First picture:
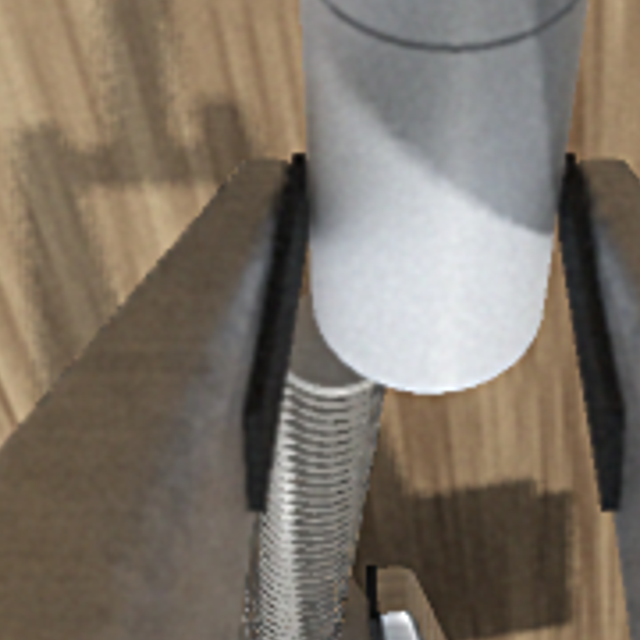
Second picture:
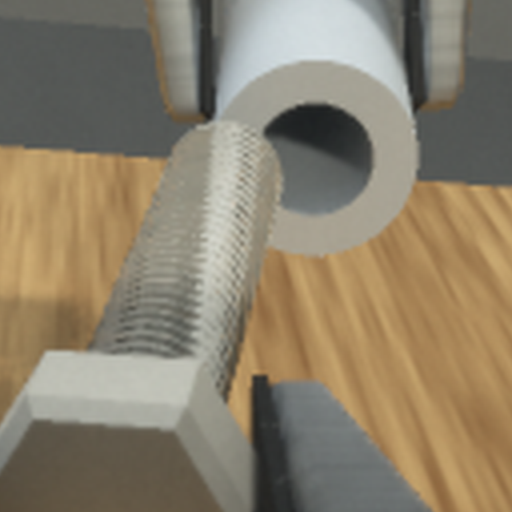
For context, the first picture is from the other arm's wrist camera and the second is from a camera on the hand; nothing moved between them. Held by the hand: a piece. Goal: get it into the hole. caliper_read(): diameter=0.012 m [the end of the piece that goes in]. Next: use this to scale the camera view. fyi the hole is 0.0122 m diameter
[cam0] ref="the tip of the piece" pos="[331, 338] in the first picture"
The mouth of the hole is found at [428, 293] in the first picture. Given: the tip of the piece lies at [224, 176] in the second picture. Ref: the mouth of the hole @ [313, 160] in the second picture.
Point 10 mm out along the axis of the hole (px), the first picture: [425, 353]
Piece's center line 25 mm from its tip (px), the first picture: [312, 473]
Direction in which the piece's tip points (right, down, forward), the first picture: [0.12, -0.64, -0.76]
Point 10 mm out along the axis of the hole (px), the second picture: [315, 196]
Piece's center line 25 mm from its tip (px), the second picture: [190, 276]
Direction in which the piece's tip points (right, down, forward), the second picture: [0.17, -0.44, 0.88]
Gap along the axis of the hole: 6.2 mm
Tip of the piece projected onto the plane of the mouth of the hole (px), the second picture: [226, 154]
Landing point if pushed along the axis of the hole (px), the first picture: [330, 300]
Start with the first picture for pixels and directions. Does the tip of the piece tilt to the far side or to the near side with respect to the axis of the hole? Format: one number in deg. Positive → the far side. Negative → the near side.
+1
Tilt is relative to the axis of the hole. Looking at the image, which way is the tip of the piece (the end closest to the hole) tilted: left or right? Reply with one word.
right
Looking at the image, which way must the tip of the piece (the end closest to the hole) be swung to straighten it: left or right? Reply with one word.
left
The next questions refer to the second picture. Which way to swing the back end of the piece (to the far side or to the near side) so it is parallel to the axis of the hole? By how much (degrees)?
1 deg to the far side
